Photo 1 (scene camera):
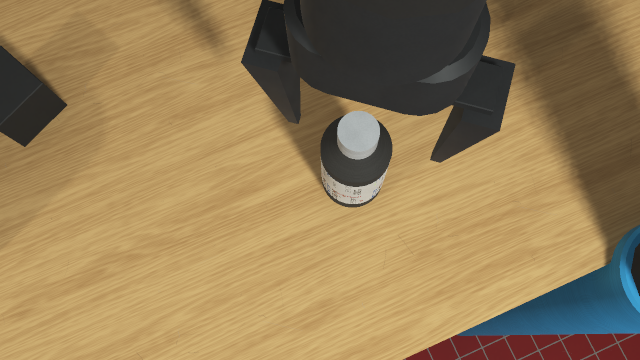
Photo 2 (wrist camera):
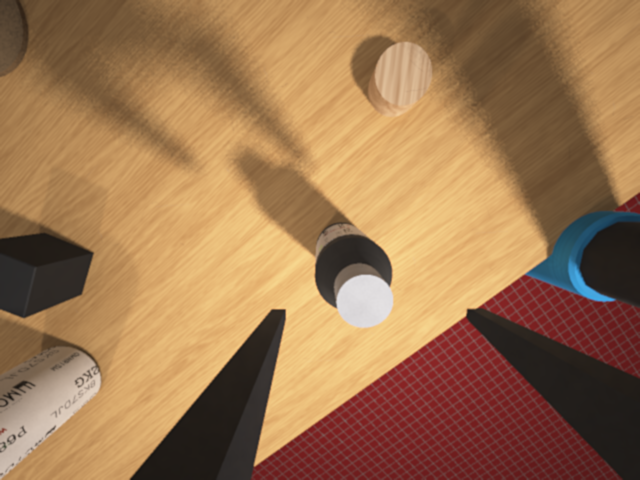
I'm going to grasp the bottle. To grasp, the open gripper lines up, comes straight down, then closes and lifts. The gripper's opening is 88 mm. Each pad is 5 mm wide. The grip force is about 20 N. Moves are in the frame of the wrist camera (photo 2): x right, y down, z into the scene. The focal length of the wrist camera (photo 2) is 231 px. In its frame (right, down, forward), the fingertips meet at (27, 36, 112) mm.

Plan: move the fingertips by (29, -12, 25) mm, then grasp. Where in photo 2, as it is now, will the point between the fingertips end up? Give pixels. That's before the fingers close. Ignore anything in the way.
(414, 280)

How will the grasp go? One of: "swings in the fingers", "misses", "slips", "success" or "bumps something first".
bumps something first

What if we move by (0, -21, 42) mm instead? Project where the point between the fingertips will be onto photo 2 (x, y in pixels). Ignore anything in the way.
(361, 261)

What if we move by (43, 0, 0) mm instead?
(465, 312)

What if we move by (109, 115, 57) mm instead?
(505, 445)

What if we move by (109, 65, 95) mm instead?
(471, 351)
